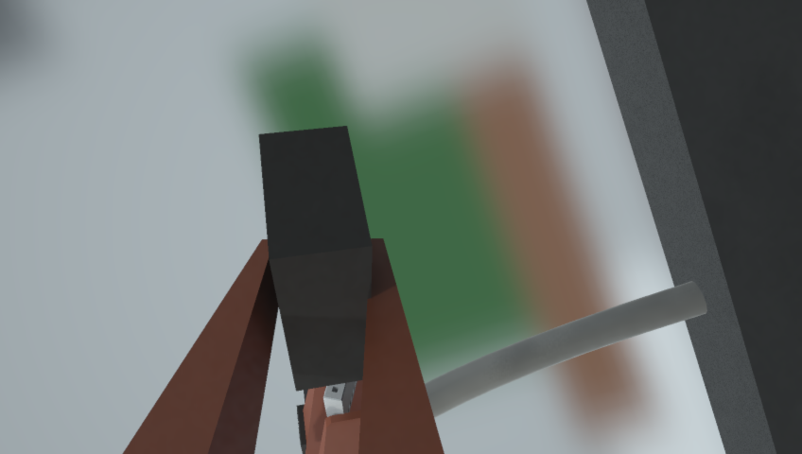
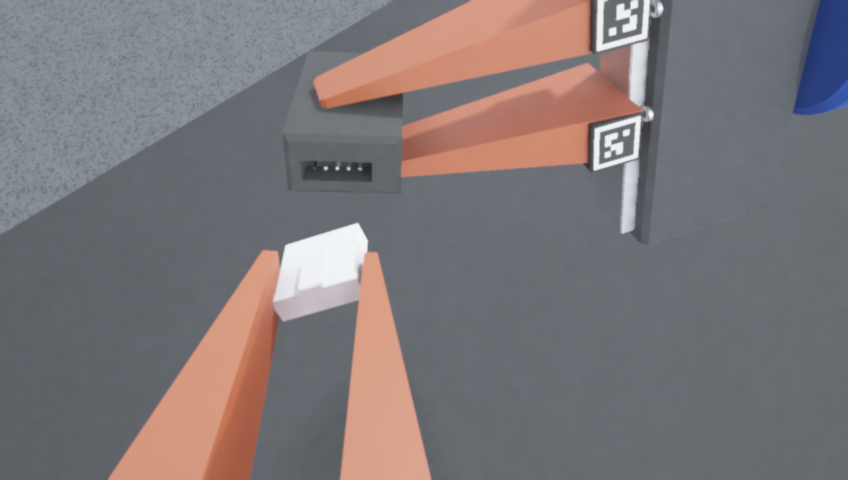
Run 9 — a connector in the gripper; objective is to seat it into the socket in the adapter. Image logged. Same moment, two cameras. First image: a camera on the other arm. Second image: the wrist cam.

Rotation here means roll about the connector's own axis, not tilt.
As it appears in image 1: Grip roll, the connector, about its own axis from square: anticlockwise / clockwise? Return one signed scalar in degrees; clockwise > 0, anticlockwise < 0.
22.1
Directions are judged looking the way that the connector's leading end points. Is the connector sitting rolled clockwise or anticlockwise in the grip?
anticlockwise
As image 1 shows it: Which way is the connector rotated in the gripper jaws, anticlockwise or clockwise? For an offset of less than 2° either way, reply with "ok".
clockwise
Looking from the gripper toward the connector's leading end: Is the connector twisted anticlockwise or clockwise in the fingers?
anticlockwise
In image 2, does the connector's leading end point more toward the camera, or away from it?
away
